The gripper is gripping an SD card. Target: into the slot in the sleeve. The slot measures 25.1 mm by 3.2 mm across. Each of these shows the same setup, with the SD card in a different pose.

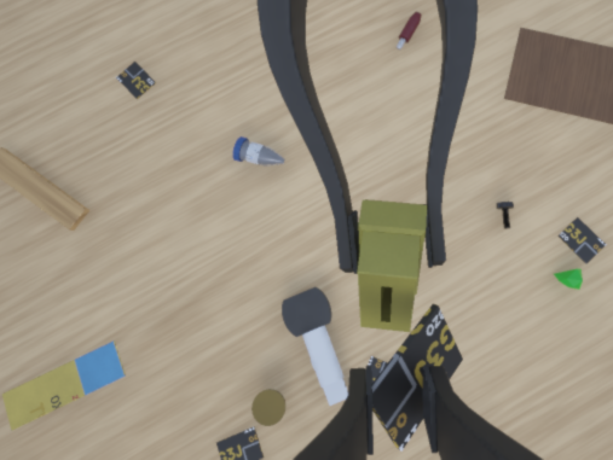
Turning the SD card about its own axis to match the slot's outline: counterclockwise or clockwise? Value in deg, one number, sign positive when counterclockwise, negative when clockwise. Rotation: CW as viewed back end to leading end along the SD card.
-28
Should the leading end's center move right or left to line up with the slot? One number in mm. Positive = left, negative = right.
19
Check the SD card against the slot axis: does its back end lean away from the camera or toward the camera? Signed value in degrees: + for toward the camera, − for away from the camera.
3
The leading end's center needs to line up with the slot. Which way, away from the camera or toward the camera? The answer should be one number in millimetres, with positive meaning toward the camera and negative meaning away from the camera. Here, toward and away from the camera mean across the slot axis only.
-1
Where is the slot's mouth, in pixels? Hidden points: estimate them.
(386, 305)
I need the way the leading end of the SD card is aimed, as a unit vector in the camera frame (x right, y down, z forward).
[0.62, -0.60, 0.51]

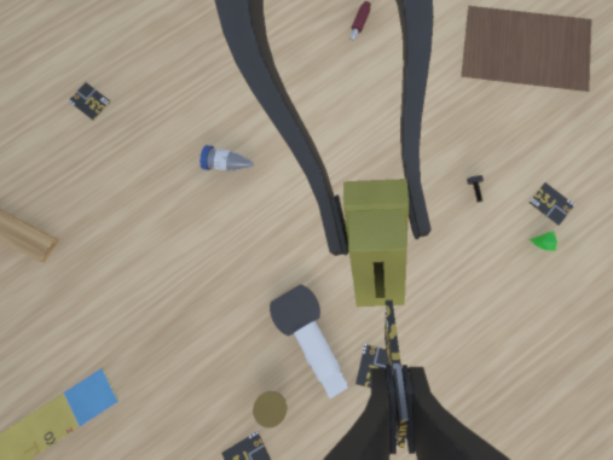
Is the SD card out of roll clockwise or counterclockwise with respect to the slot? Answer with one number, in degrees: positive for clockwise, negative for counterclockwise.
2
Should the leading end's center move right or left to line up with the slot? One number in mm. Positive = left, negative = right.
2
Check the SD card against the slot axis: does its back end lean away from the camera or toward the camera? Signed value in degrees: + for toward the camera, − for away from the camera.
4
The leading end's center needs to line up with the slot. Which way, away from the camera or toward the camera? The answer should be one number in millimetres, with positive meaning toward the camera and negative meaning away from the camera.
-1
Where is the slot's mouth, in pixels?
(379, 281)
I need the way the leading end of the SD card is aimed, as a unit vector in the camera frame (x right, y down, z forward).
[-0.09, -0.73, 0.67]

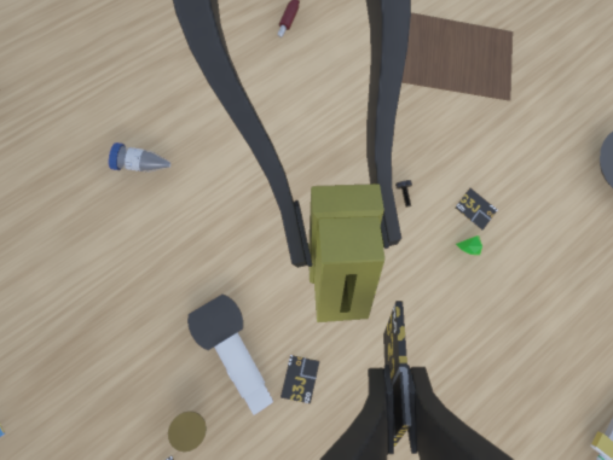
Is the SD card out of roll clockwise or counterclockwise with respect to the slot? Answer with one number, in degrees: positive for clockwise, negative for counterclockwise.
1
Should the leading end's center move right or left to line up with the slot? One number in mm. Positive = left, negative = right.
12
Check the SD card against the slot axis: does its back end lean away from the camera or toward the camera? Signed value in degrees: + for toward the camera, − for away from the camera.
1
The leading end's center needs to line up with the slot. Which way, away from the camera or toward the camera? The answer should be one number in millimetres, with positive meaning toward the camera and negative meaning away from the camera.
8
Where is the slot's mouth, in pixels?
(348, 294)
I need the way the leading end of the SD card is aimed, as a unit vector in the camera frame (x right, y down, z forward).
[-0.02, -0.78, 0.63]

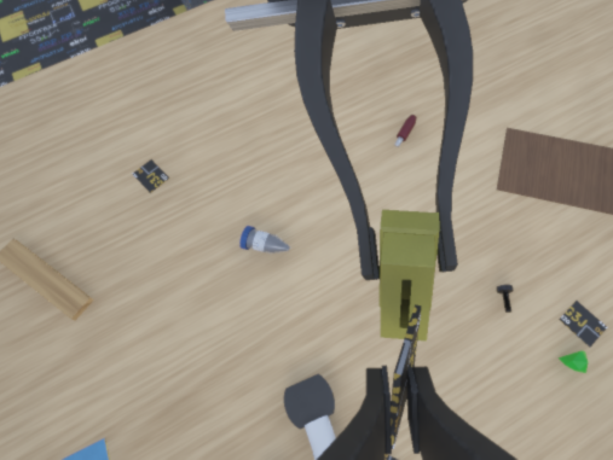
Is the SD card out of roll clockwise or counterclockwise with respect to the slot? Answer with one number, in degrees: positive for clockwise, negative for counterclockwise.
1
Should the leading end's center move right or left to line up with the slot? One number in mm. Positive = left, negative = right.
3
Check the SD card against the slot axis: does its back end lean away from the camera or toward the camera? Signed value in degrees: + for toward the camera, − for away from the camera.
19
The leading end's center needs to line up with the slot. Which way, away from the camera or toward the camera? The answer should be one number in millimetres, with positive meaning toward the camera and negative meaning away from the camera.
-2
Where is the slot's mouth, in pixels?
(405, 304)
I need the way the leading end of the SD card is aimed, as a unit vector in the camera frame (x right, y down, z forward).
[0.25, -0.29, 0.92]

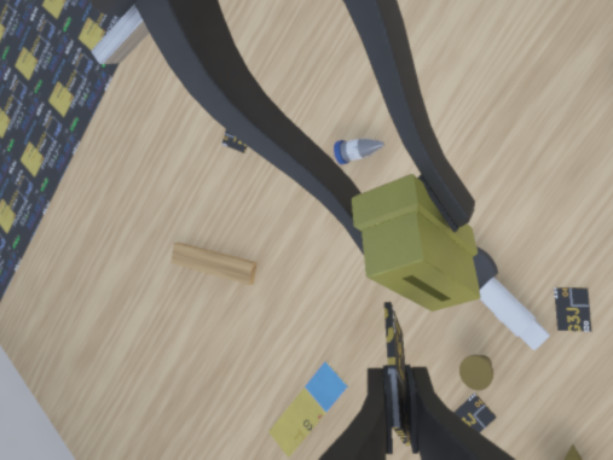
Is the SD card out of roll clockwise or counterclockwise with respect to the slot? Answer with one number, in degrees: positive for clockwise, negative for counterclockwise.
21
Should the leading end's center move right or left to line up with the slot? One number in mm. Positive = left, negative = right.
-11
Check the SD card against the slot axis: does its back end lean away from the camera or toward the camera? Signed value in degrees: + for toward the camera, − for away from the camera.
5
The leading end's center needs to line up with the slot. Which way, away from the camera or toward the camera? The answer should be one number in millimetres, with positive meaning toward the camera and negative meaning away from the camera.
12
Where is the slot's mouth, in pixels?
(428, 289)
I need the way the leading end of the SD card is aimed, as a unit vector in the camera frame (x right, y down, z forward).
[-0.04, -0.79, 0.62]

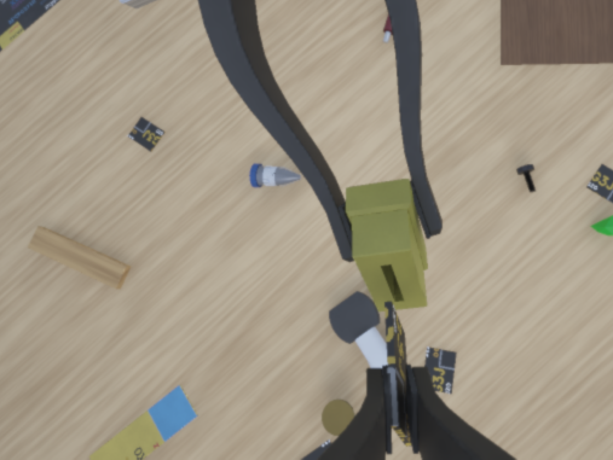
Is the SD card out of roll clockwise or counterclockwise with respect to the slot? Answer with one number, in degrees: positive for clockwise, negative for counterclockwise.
0
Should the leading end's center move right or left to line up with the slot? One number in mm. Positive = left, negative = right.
0
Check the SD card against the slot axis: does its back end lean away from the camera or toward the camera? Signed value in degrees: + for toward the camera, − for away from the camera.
0
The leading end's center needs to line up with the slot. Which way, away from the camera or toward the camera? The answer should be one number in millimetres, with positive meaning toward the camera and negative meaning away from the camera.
0
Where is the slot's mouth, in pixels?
(393, 284)
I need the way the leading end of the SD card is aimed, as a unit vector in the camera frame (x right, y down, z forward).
[-0.02, -0.78, 0.63]

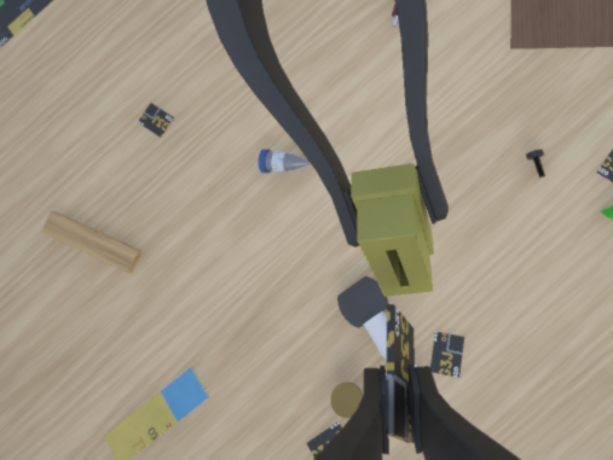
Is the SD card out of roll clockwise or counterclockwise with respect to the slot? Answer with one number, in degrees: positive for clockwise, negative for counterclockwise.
-4
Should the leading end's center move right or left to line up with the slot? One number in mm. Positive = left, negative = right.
0
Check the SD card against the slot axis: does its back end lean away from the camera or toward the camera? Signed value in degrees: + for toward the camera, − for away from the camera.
-5
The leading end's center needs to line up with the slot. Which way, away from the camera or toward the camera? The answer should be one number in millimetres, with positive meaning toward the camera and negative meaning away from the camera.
0
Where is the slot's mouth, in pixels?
(398, 269)
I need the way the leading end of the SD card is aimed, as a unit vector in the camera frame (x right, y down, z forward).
[0.03, -0.85, 0.53]

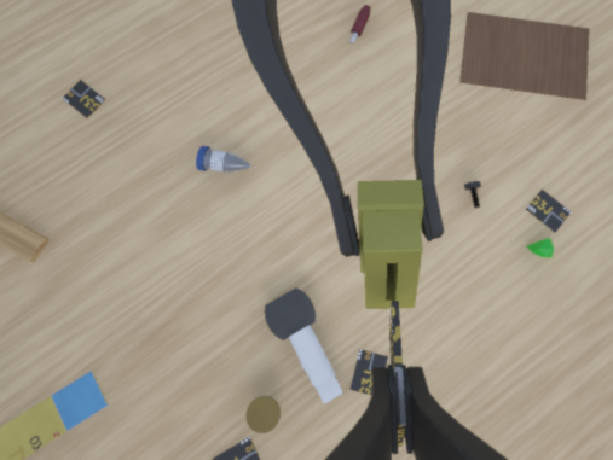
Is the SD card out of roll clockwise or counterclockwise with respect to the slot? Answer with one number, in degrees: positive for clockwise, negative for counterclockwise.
0
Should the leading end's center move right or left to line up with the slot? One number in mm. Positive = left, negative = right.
0
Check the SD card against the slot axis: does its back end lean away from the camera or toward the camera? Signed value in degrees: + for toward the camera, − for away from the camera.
0
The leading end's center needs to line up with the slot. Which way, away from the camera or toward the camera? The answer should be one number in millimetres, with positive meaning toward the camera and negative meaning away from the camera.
0
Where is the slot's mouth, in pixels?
(391, 282)
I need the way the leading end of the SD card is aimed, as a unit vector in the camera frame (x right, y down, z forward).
[-0.02, -0.78, 0.63]
